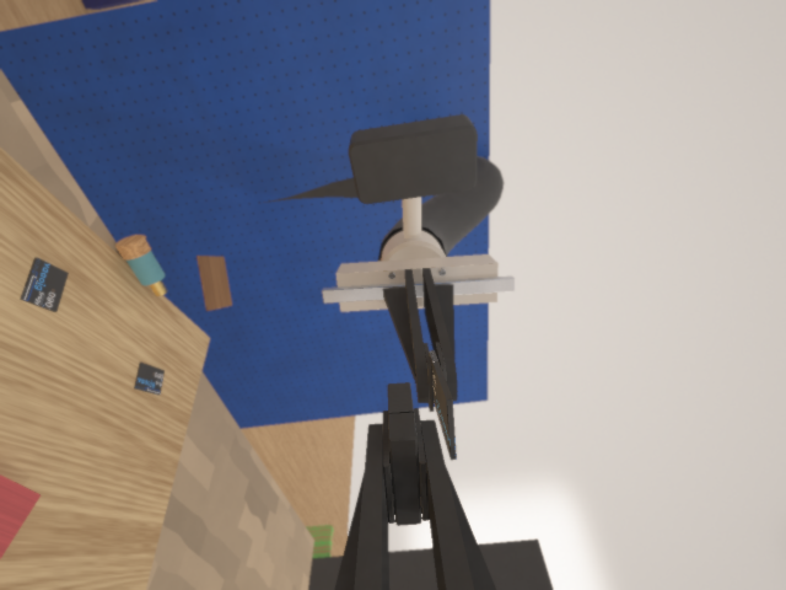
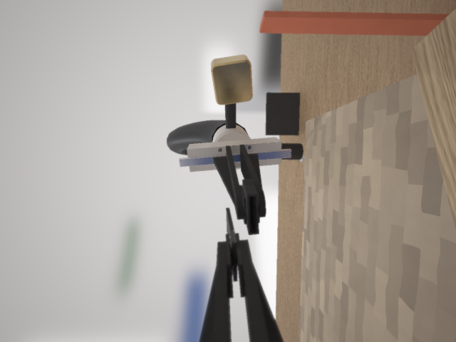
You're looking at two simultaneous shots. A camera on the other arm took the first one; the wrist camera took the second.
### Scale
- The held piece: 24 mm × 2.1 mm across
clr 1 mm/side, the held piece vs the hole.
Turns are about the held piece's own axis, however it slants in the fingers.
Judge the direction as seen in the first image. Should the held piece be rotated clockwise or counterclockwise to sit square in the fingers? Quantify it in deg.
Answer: 2.6 deg clockwise
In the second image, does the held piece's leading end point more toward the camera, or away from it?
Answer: away
